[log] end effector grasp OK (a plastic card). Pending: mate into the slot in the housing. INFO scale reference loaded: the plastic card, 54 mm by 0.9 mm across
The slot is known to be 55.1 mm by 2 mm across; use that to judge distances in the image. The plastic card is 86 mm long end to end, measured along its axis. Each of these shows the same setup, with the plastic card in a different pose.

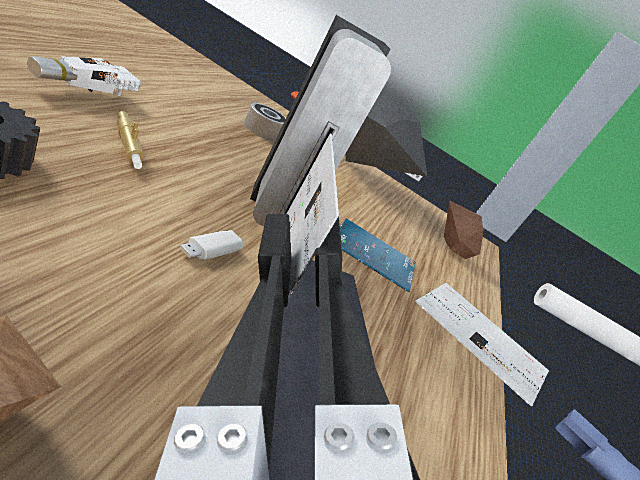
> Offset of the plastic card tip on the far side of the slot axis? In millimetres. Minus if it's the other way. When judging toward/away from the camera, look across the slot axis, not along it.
0.3
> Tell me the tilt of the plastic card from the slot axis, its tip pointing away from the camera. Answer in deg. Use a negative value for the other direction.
0.1
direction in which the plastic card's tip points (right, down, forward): [0.00, -0.51, 0.86]
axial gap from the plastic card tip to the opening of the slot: 4.8 mm

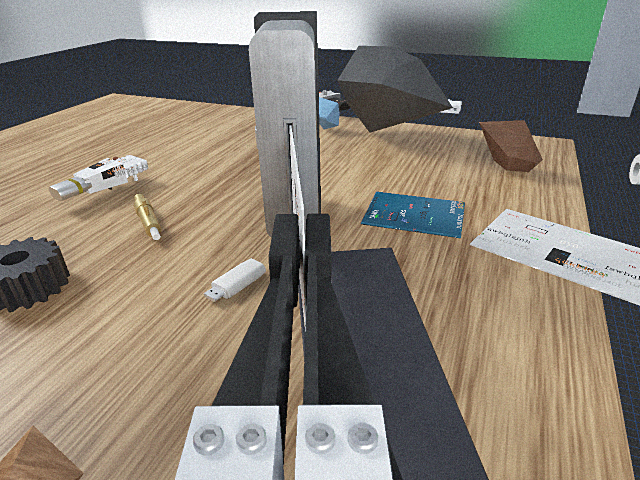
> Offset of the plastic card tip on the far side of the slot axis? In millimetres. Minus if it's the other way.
-0.3
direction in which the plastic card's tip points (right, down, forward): [-0.10, -0.53, 0.84]
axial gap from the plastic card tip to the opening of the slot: 0.7 mm

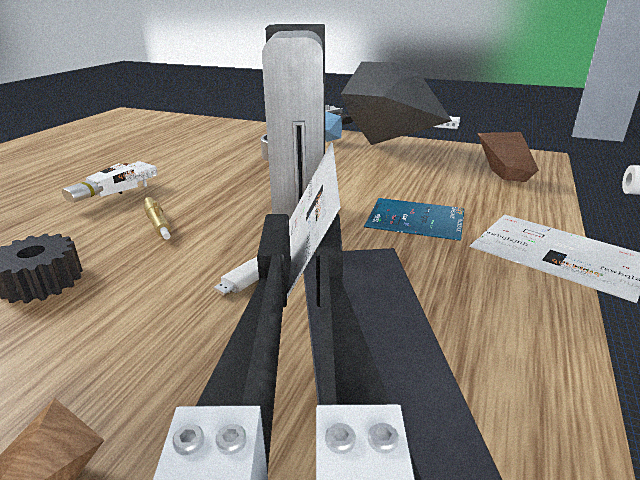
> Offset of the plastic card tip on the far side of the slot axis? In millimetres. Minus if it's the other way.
1.6
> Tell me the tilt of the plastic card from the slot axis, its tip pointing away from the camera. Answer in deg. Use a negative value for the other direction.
3.3
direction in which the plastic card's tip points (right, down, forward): [0.00, -0.44, 0.90]
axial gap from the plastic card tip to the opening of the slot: 10.2 mm

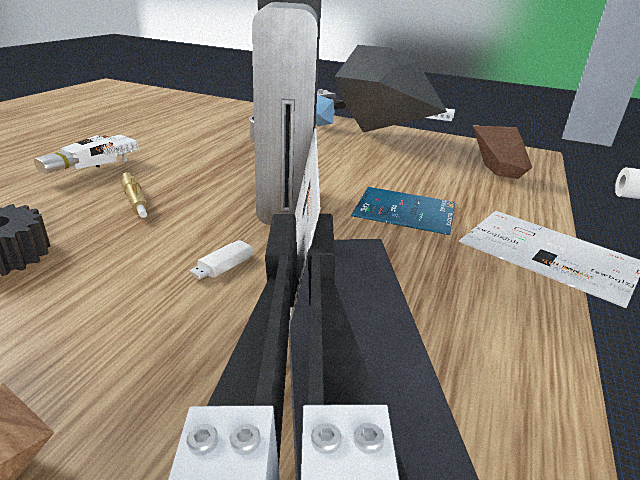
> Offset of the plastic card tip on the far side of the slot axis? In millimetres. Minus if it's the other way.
8.2
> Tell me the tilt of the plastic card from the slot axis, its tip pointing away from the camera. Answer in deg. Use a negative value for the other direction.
0.0
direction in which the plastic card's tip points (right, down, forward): [-0.02, -0.51, 0.86]
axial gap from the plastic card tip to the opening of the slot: 2.9 mm

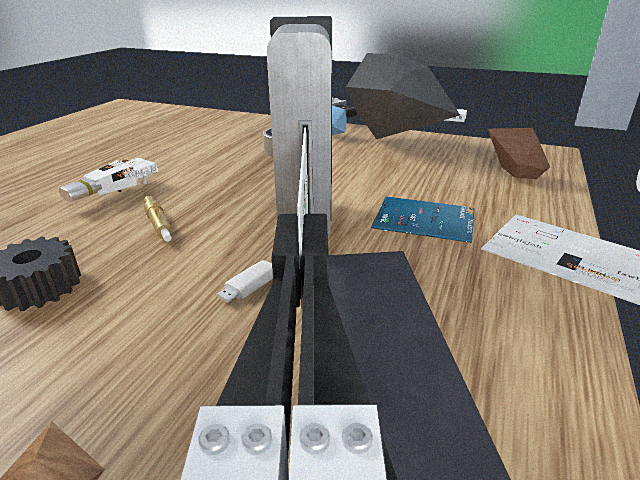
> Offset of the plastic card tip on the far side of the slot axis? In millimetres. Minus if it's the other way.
0.0
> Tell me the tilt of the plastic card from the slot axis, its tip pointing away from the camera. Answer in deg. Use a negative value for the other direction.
0.0
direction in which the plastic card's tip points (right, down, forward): [0.00, -0.51, 0.86]
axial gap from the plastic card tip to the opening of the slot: 0.5 mm

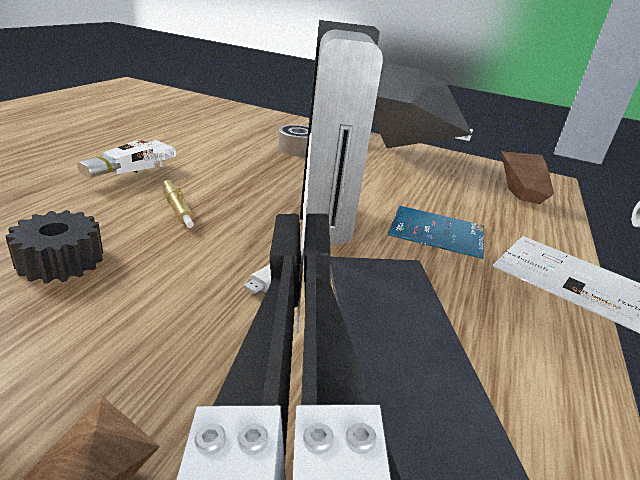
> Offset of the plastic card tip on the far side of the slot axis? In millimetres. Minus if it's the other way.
-1.2
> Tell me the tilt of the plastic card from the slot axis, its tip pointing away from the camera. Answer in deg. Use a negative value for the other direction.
2.8
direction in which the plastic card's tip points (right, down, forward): [0.00, -0.47, 0.88]
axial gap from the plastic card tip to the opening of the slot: 5.7 mm

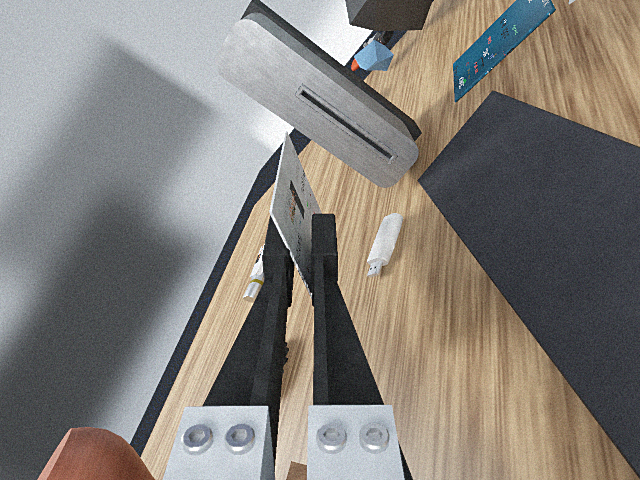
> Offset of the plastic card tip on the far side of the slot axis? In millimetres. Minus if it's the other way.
25.3
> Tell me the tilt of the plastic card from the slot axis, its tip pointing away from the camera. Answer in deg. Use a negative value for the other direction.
0.0
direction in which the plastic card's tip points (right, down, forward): [0.00, -0.51, 0.86]
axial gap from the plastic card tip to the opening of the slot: 2.7 mm

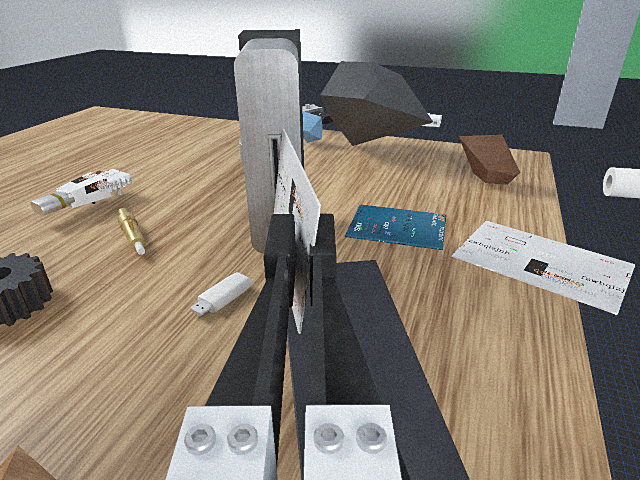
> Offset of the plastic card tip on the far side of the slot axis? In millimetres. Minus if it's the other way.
-6.4
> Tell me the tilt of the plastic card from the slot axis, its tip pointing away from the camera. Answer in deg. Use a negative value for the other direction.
1.5
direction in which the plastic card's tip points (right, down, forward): [-0.21, -0.50, 0.84]
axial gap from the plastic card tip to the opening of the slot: 0.9 mm
